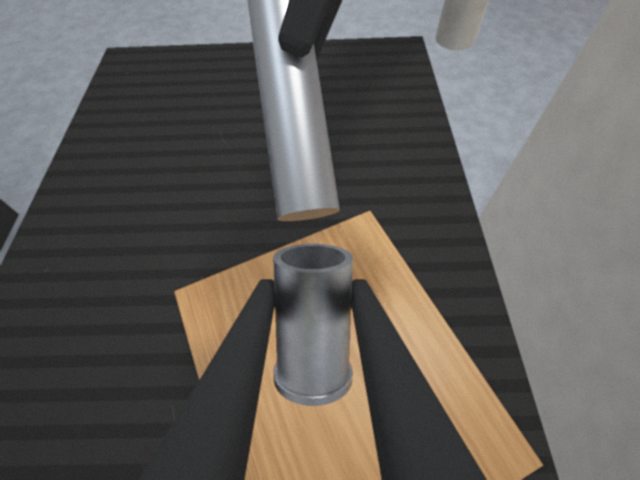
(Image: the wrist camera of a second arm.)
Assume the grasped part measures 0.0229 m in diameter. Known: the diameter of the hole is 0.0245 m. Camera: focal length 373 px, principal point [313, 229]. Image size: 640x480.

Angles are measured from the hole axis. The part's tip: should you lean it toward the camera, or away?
away

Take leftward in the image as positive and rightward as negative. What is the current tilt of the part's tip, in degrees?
-8°

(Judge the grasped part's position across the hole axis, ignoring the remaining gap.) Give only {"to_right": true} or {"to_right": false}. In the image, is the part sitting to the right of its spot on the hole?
{"to_right": false}
